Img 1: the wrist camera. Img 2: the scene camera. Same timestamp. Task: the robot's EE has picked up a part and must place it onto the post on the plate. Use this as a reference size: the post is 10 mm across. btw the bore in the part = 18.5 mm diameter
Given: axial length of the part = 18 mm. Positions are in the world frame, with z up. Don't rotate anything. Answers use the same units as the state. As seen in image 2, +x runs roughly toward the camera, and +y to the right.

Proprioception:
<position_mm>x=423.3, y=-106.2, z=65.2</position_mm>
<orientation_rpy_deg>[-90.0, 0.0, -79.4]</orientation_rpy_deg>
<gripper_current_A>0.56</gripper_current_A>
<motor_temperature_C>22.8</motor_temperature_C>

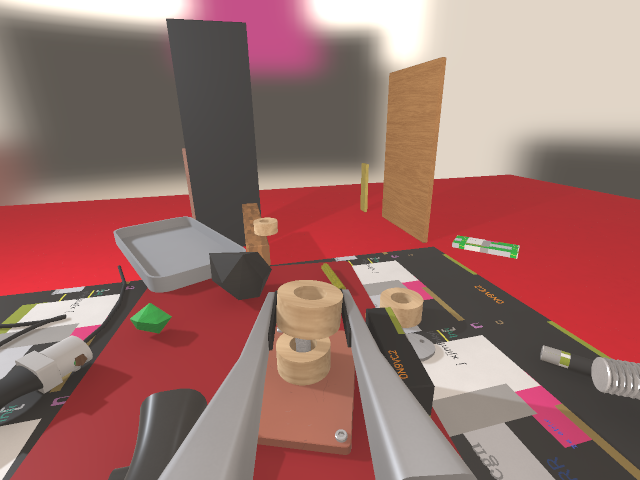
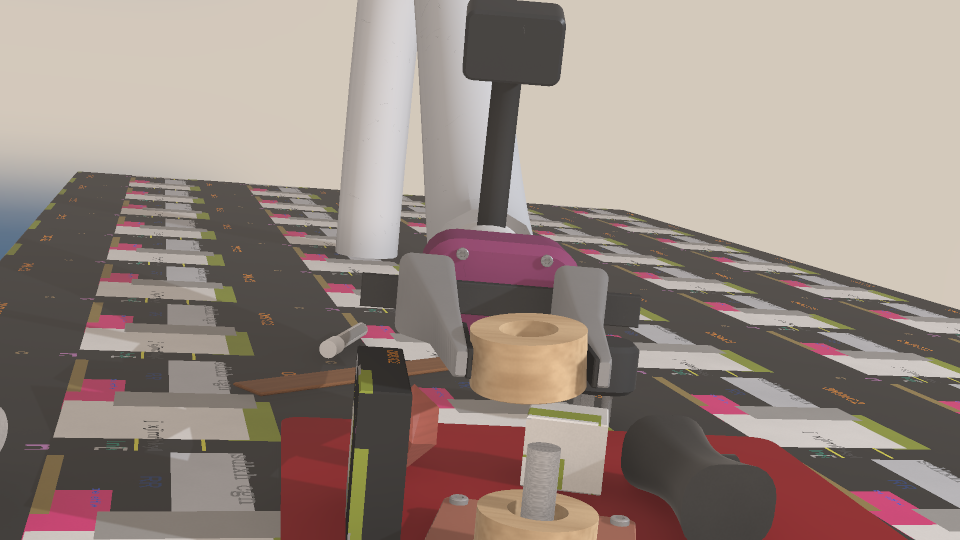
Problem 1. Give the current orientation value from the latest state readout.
[-90.0, 0.0, -79.4]
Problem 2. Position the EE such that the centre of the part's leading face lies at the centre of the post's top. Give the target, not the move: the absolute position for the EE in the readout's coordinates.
x=445.2, y=-98.2, z=52.3
